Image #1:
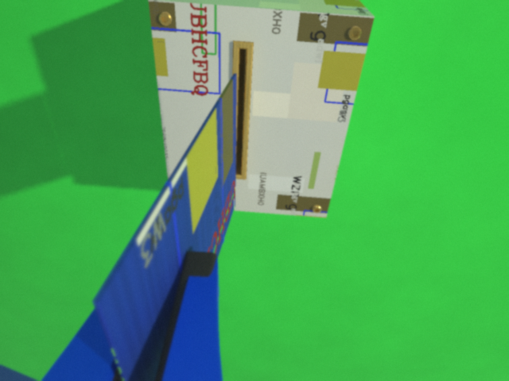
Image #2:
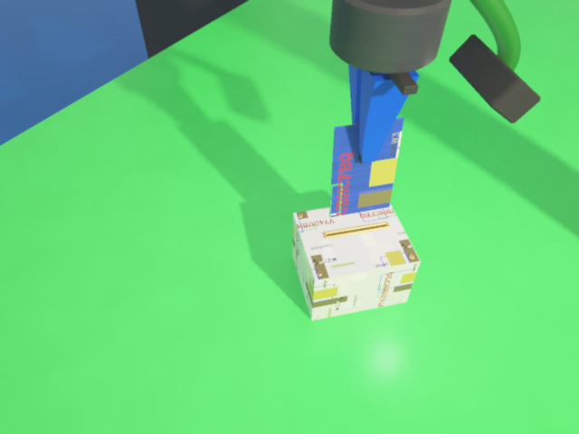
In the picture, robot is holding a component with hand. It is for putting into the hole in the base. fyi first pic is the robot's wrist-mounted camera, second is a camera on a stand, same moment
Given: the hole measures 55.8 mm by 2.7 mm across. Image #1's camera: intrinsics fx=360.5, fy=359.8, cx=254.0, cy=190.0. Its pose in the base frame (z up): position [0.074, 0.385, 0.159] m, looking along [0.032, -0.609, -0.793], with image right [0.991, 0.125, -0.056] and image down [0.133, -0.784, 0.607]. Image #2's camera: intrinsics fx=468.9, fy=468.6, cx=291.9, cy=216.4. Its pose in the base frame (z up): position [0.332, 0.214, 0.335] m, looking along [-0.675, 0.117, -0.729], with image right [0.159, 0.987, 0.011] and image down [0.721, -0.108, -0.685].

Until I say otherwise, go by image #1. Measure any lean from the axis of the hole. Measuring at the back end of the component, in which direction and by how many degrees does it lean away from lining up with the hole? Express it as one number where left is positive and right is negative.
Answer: +6°
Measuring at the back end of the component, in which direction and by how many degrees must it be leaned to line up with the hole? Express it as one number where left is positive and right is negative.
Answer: -6°
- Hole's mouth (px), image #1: [240, 119]
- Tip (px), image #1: [234, 147]
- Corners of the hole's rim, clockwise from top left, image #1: [239, 49], [246, 49], [241, 175], [235, 175]
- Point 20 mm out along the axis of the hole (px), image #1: [235, 144]
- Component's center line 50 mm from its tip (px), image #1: [193, 247]
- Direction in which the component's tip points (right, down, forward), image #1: [0.16, -0.59, 0.79]
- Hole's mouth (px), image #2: [356, 229]
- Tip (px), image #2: [359, 212]
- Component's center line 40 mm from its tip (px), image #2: [363, 173]
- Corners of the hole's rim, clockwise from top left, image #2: [326, 233], [386, 223], [387, 225], [326, 235]
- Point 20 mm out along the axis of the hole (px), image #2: [359, 213]
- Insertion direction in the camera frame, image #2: [-0.01, 0.68, 0.73]
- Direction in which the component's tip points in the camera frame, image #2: [0.01, 0.76, 0.65]
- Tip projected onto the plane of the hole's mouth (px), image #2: [356, 229]
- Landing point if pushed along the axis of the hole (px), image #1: [240, 120]
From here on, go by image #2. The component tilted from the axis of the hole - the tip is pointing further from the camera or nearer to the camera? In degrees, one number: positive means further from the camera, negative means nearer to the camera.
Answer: -6
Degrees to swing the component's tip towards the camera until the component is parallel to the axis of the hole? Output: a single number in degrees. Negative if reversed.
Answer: -6
